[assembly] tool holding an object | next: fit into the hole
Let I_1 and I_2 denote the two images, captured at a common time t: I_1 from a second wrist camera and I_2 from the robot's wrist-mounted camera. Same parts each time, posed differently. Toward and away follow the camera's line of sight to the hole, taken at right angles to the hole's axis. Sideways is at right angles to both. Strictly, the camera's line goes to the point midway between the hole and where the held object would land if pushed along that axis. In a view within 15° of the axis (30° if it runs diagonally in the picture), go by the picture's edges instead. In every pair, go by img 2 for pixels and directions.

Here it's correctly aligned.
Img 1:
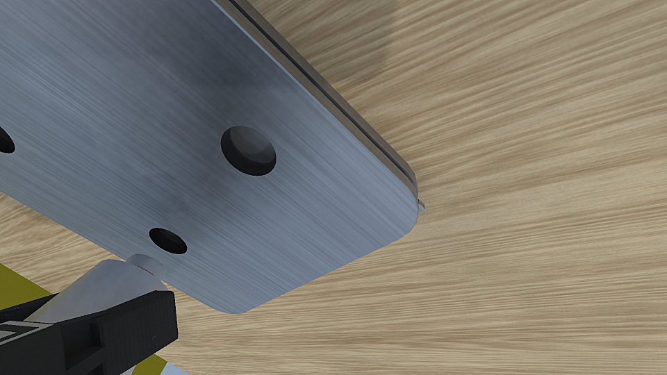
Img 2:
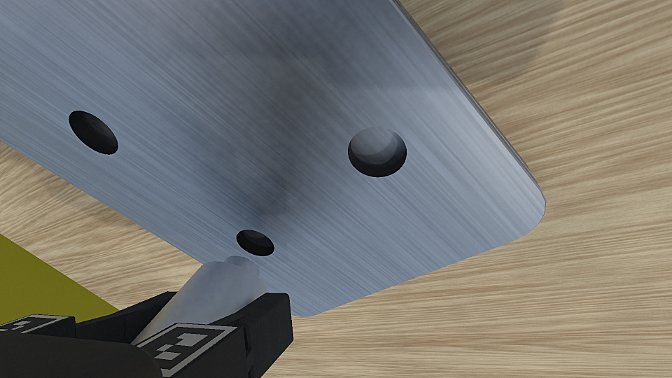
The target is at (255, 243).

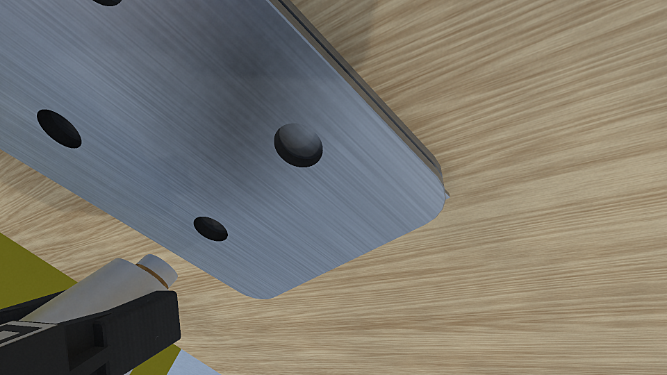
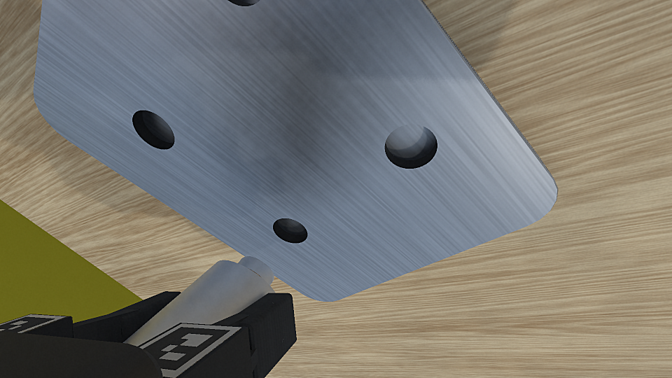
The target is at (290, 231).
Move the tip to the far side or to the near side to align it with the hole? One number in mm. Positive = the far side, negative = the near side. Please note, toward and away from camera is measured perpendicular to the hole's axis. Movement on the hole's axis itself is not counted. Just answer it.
4
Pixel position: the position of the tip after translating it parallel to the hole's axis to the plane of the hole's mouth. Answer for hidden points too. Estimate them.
(281, 220)

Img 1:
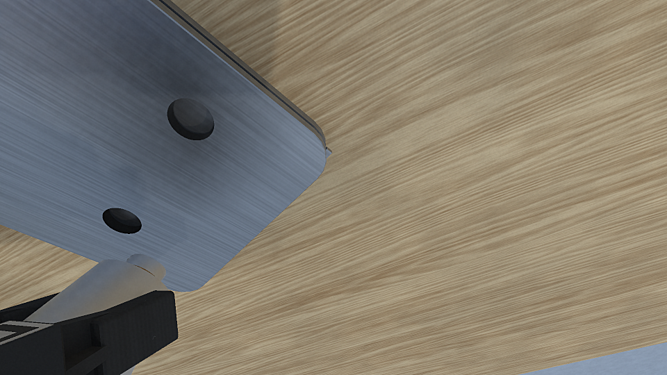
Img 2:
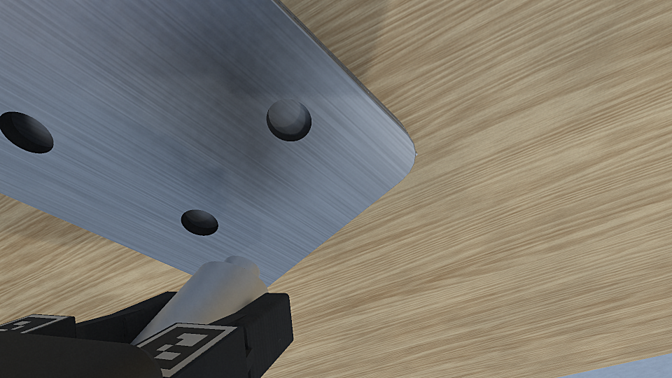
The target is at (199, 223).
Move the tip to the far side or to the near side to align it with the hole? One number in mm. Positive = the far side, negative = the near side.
14
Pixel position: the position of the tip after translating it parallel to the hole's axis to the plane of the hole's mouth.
(256, 218)
